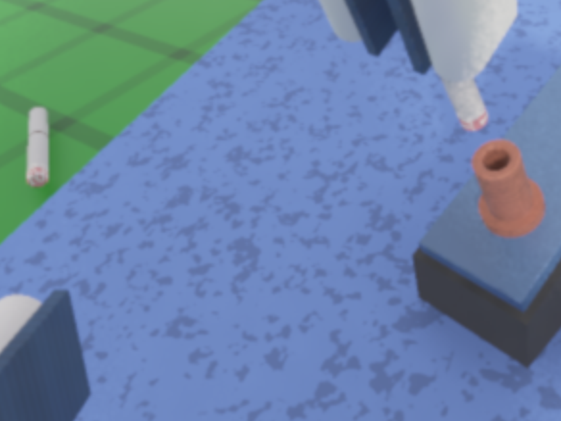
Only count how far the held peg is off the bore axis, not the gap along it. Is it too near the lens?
No
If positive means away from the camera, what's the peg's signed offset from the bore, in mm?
+2.1 mm
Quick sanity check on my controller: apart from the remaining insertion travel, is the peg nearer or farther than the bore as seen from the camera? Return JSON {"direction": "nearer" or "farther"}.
{"direction": "farther"}
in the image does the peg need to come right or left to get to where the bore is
right
